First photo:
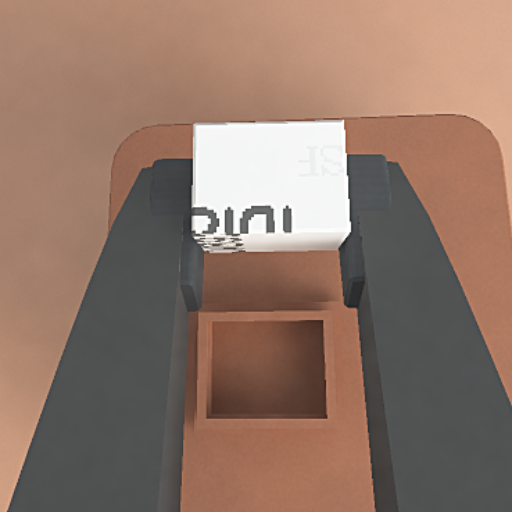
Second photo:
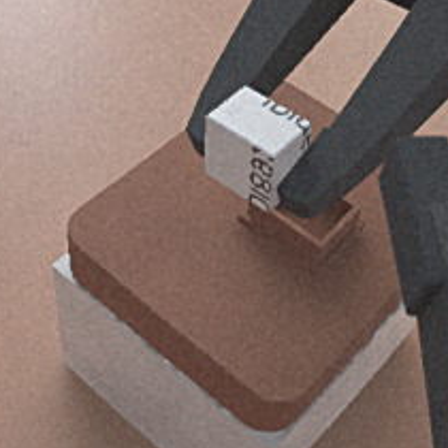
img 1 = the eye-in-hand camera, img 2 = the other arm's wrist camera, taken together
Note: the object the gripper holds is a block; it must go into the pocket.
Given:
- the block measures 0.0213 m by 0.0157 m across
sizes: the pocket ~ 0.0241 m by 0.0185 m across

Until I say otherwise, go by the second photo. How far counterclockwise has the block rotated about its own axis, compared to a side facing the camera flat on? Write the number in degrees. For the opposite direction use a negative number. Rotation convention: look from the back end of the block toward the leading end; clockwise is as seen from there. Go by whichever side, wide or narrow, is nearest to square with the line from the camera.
-35
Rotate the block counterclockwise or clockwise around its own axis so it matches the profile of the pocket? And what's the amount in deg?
0°
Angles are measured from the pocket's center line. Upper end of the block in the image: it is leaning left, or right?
left
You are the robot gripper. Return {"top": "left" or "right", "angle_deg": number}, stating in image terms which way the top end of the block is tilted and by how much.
{"top": "left", "angle_deg": 4}
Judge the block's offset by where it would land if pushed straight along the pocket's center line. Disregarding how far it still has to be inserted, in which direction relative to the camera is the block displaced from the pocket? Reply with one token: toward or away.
toward
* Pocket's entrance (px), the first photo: (265,368)
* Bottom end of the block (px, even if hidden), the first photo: (270,204)
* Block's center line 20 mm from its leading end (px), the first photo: (269,176)
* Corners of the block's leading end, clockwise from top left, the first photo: (210,163), (328,160), (333,247), (209,250)
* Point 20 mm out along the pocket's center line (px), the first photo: (256,376)
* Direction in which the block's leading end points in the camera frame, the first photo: [0.02, 0.31, 0.95]
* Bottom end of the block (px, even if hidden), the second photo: (254,176)
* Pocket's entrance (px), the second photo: (306,202)
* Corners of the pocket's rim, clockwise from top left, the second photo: (258,197), (294,165), (354,206), (320,240)
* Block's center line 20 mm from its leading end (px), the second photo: (258,121)
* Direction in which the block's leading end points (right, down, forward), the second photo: [0.07, 0.74, 0.67]
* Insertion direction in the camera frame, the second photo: [0.01, 0.72, 0.69]
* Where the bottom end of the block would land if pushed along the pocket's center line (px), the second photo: (240,247)
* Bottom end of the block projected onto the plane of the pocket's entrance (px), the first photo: (280,229)
